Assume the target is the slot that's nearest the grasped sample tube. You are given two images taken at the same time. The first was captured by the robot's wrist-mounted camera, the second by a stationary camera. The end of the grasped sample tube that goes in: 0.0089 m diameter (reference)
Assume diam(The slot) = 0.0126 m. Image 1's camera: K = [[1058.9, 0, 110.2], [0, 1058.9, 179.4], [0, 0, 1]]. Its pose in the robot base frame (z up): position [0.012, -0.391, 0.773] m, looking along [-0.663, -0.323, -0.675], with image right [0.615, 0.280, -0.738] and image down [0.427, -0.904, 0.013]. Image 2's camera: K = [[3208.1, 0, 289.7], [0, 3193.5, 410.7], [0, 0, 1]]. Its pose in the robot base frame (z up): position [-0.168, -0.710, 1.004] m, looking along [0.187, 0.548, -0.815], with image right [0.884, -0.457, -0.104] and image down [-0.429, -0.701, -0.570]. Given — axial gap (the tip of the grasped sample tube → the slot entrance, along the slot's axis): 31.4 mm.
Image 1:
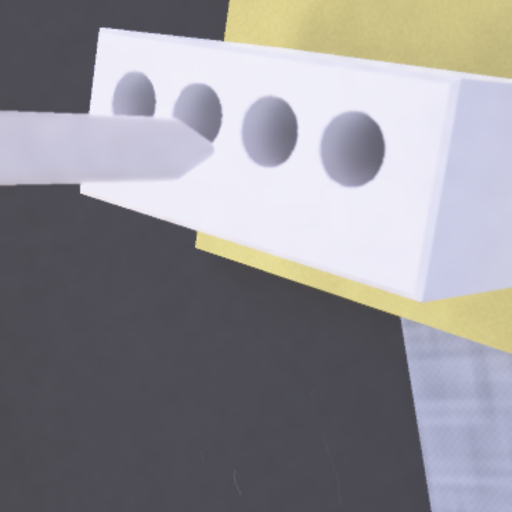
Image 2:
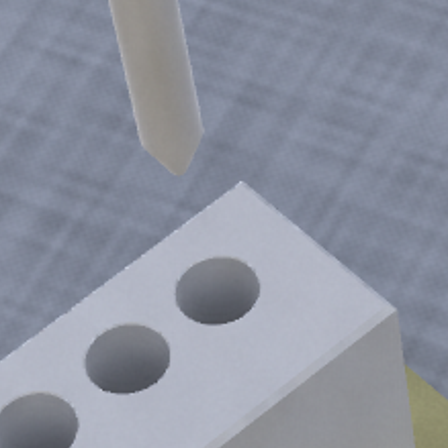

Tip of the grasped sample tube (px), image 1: [208, 149]
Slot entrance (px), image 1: [350, 149]
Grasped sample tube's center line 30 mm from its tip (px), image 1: [48, 148]
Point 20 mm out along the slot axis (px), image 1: [273, 148]
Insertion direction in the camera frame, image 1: [0.74, -0.01, 0.68]
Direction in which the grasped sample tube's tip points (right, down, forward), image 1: [0.74, -0.01, 0.68]
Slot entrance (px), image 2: [217, 289]
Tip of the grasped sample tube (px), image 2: [178, 169]
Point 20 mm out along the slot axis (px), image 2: [200, 206]
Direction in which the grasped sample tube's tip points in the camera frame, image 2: [0.10, 0.57, 0.81]
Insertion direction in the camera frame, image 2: [0.10, 0.57, 0.81]
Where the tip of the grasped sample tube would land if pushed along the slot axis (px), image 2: [207, 302]
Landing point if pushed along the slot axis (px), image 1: [336, 150]
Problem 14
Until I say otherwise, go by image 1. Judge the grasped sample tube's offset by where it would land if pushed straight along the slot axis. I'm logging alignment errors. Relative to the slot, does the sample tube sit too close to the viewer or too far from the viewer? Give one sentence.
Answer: It sits too far from the viewer.
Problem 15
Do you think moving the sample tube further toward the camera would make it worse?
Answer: No
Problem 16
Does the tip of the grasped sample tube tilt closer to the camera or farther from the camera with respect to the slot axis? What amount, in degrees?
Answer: 0 degrees
